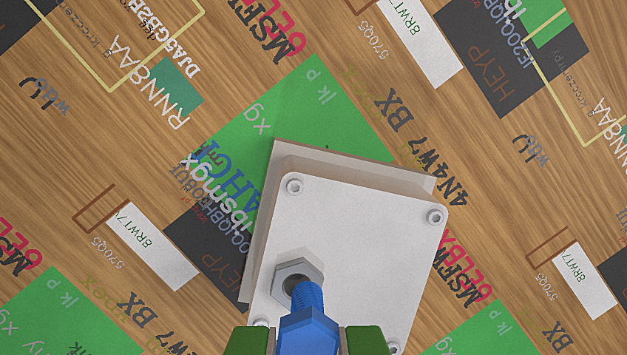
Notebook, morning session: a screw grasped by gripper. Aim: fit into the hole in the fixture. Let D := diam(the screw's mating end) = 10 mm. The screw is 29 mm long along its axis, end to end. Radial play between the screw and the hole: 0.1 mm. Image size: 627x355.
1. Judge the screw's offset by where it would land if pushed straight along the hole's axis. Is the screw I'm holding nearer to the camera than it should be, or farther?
It's nearer than it should be.
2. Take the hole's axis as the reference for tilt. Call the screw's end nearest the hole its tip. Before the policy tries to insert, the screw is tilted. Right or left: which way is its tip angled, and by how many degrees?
Right, 4 degrees
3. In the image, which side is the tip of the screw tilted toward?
Right
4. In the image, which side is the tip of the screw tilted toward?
Right
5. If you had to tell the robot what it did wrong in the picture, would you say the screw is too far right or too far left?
I'd say it's too far right.
